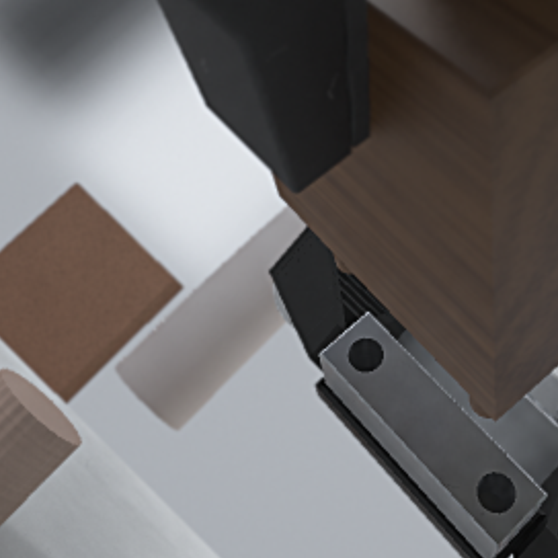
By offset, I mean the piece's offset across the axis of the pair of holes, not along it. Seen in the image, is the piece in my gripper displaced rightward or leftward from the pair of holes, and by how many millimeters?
Leftward, 2.6 mm
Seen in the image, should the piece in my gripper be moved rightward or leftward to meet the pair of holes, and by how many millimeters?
Rightward, 2.6 mm
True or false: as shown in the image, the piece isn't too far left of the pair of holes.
False
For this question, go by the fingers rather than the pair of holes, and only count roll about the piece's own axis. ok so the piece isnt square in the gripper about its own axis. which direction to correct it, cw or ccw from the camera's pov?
ccw
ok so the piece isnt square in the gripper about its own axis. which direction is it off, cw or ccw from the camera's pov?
cw
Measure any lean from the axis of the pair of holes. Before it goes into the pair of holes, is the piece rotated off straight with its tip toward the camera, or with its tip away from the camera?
It's rotated with its tip toward the camera.
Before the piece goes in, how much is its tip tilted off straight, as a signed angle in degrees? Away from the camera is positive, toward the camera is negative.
-6°
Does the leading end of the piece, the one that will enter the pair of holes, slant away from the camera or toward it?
toward
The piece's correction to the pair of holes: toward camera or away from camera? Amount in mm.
Toward camera, 7.1 mm.
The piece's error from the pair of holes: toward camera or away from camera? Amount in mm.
Away from camera, 7.1 mm.
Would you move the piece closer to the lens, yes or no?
Yes
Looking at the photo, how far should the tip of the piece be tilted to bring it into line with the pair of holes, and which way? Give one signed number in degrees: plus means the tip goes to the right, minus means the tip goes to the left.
-6°
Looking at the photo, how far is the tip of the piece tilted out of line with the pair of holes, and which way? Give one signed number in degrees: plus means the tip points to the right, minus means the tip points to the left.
6°
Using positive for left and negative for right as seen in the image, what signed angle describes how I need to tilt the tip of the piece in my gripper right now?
6°
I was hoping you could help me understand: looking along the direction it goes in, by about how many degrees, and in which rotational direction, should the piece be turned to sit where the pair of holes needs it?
3° counterclockwise
